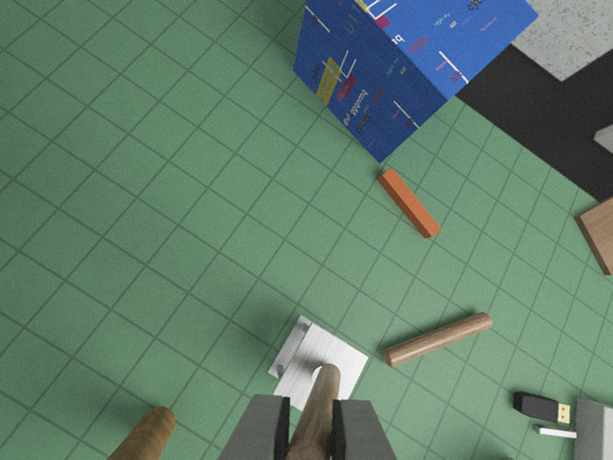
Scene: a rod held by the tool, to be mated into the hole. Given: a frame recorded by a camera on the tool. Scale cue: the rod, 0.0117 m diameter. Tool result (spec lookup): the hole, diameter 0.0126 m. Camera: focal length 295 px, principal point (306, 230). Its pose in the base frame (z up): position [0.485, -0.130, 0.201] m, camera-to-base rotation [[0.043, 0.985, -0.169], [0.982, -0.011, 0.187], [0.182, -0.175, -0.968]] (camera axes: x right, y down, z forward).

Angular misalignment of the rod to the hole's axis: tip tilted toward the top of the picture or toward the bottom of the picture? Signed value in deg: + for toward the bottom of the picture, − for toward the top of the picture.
1
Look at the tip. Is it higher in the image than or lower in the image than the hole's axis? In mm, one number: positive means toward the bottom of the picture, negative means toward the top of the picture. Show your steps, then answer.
Tip at (329, 375), hole at (323, 378)
Gap along the axis ≈ 2.9 mm
Pushed straight in, it lands at (328, 373)
Its miss has a component of 4.9 px toward the top of the picture
Scale that way ≈ 2.04 px/mm
Offset = 4.9 / 2.04 = 2.4 mm
So: -2.4
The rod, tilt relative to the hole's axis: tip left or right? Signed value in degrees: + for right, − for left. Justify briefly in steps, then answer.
Tip at (329, 375)
50 mm back along its center line: (319, 414)
If it were straight, that would be at (366, 417)
The difference has a component of 44.7 px left
At about 2.72 px/mm, that's 44.7 / 2.72 = 16.4 mm
Its rear end leans asin(16.4 / 50) = 19° that way, so its tip points right
So: 19
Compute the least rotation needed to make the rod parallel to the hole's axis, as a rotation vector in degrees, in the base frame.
[-19, 2, 0]
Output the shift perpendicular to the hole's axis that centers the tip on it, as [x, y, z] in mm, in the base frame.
[2.3, -2.7, 0.0]
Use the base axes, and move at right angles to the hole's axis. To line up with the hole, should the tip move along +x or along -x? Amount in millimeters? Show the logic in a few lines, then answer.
Move right ≈ -2.6 mm, along [0.04, 1.00, 0.00]
Move toward the bottom of the picture ≈ 2.4 mm, along [1.00, -0.04, 0.00]
x: -2.6 × 0.04 + 2.4 × 1.0 = 2.3 mm
So: 2.3 mm +x
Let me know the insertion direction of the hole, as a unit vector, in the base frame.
[0.00, 0.00, -1.00]
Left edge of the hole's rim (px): (312, 379)
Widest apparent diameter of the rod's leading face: 22 px
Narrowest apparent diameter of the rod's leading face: 20 px
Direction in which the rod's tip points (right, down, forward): [0.15, 0.20, 0.97]
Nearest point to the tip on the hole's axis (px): (325, 380)
